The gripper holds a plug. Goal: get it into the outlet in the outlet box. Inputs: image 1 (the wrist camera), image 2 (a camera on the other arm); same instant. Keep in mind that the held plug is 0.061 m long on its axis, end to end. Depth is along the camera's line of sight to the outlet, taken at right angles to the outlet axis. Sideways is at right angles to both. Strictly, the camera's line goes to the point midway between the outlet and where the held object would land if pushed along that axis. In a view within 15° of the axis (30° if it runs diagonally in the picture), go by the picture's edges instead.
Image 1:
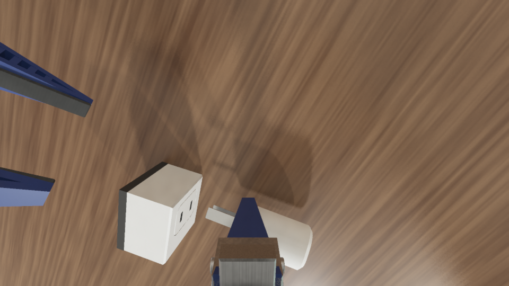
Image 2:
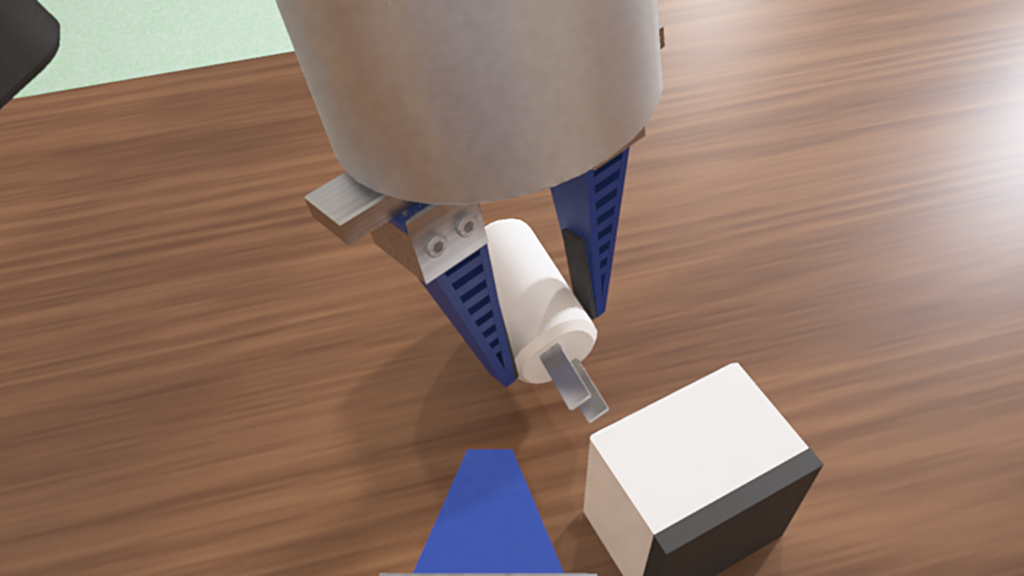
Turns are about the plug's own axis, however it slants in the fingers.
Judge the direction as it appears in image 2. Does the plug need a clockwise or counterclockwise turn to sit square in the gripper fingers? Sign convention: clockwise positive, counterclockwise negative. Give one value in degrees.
+26.7
